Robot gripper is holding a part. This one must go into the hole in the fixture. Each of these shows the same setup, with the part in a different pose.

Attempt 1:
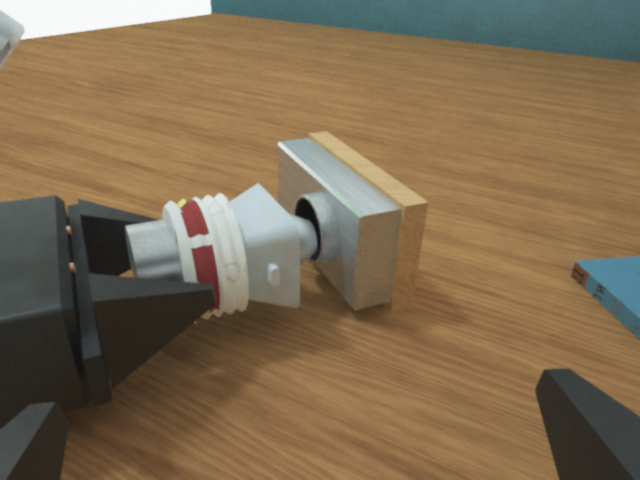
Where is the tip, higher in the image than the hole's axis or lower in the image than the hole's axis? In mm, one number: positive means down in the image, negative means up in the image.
3.7
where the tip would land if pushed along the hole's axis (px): (313,236)
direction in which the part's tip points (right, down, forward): [0.90, -0.18, 0.39]

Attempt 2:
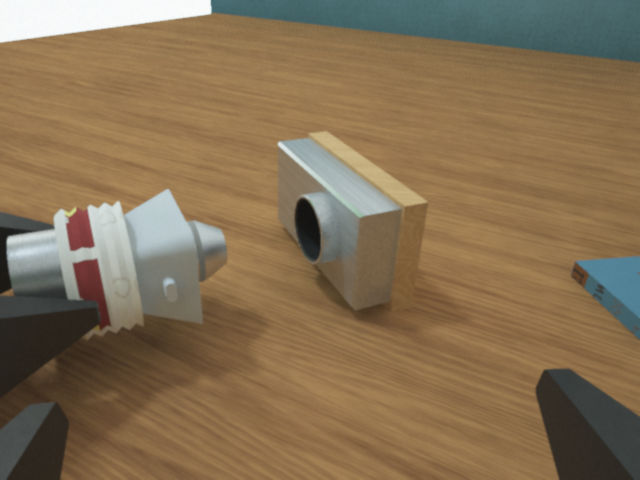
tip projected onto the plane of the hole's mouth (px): (311,229)
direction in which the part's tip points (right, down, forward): [0.90, -0.18, 0.39]

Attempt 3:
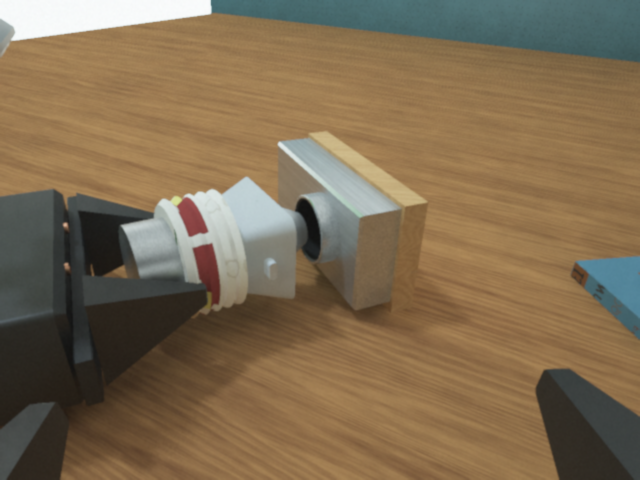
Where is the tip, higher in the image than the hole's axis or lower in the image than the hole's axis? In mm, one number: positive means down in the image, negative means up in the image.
-1.5
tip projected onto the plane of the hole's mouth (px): (305,227)
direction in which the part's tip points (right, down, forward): [0.86, -0.23, 0.46]

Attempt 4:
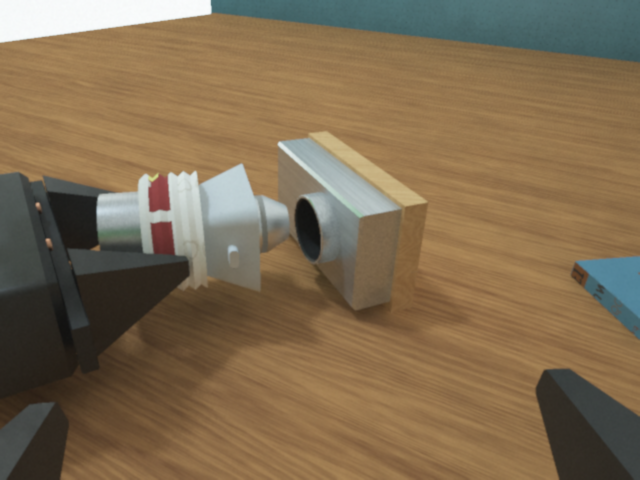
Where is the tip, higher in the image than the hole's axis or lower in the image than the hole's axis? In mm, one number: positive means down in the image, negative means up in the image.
-6.0
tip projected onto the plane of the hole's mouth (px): (307,218)
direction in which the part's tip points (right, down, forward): [0.96, -0.10, 0.24]

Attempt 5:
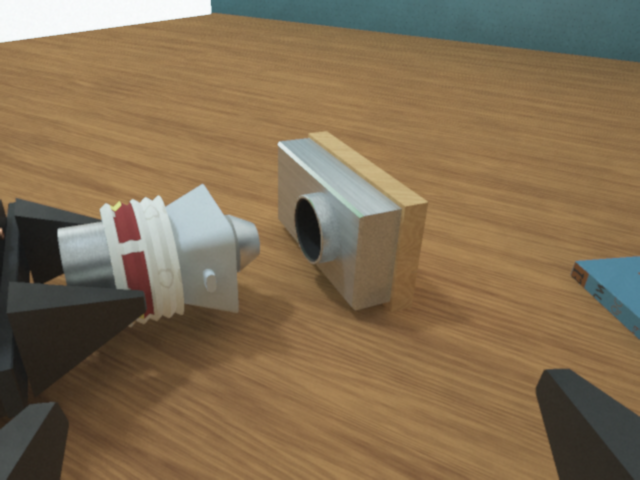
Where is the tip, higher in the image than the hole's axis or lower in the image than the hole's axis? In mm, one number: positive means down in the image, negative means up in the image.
-0.3
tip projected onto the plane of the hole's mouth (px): (306,229)
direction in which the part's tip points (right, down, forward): [0.90, -0.18, 0.39]
